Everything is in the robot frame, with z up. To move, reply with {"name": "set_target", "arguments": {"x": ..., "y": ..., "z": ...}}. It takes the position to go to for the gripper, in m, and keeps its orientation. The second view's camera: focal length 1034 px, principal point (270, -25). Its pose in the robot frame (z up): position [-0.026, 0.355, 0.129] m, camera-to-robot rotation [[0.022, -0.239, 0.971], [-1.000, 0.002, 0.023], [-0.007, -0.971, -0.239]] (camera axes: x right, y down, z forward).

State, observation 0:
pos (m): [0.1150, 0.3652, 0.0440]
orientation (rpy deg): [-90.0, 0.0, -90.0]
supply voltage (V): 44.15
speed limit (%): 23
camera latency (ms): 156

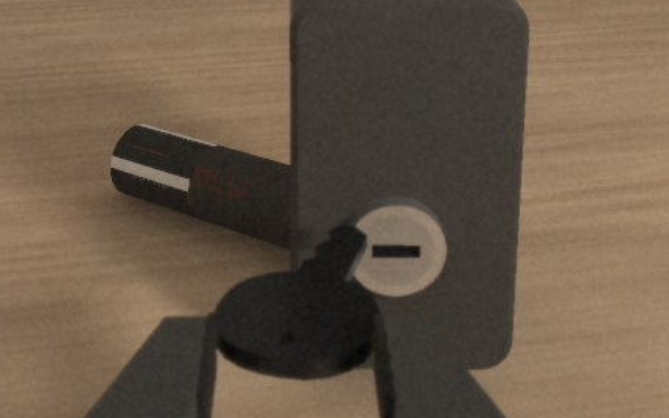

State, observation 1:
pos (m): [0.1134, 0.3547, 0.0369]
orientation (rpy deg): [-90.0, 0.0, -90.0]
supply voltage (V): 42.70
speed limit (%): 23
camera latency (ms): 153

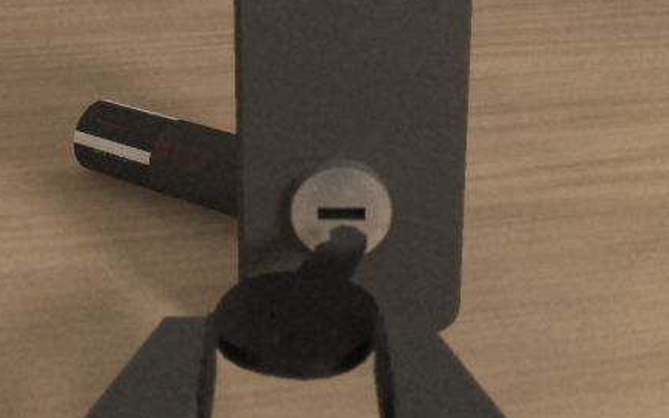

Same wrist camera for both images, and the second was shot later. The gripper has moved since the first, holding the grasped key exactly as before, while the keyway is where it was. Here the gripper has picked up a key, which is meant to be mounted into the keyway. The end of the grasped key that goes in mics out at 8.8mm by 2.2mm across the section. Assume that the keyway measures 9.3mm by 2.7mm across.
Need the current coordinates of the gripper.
[0.1134, 0.3547, 0.0369]
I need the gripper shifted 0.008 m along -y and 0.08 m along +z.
{"name": "set_target", "arguments": {"x": 0.1134, "y": 0.3467, "z": 0.1169}}
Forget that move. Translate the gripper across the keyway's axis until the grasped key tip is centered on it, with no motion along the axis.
{"name": "set_target", "arguments": {"x": 0.1134, "y": 0.3556, "z": 0.0367}}
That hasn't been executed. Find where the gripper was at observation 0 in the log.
[0.1150, 0.3652, 0.0440]
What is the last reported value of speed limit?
23%
